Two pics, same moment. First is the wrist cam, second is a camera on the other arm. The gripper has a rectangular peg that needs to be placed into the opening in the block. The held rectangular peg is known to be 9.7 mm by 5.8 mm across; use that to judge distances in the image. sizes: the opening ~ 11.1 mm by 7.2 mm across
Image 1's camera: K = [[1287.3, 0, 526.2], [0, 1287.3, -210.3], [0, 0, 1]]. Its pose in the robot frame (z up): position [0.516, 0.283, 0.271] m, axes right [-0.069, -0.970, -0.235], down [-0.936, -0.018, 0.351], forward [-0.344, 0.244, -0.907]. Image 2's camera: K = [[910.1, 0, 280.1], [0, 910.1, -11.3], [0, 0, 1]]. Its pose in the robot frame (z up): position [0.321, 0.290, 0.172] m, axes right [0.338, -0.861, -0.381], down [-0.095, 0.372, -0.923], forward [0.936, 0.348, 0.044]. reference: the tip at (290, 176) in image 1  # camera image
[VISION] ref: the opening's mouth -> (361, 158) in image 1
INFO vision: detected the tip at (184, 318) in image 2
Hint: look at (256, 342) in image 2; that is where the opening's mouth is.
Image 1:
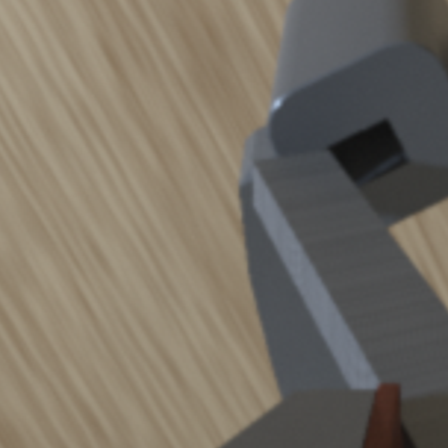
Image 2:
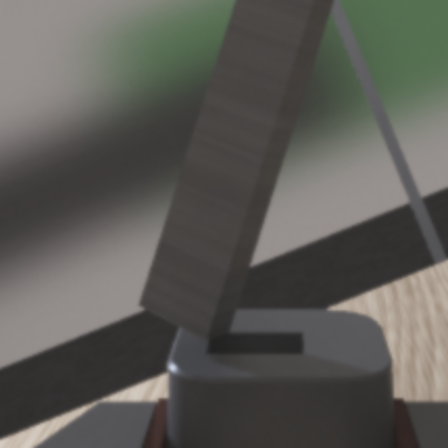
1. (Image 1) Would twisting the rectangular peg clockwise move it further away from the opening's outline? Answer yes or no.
Yes

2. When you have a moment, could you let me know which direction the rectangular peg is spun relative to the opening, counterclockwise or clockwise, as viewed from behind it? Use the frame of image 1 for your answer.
Clockwise

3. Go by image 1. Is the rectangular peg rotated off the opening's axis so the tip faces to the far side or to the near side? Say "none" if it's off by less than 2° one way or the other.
far side

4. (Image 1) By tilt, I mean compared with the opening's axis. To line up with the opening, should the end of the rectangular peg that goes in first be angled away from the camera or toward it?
toward

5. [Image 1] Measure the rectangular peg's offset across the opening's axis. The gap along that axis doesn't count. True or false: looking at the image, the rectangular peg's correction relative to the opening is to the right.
True

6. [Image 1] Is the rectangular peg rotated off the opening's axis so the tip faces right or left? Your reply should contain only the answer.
left

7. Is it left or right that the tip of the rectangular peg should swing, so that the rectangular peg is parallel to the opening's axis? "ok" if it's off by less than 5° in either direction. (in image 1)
right

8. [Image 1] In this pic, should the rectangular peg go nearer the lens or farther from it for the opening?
Nearer

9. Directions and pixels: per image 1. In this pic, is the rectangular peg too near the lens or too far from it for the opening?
Too far
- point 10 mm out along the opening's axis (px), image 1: (360, 197)
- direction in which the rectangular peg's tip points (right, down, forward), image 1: [-0.39, -0.07, 0.92]
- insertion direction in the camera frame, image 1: [-0.12, -0.20, 0.97]
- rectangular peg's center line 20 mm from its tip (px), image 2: (235, 157)
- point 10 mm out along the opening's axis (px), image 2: (256, 255)
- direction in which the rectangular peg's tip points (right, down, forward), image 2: [-0.30, 0.95, -0.03]
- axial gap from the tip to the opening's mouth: 1.9 mm
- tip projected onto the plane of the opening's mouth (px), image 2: (184, 334)
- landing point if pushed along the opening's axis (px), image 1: (291, 169)
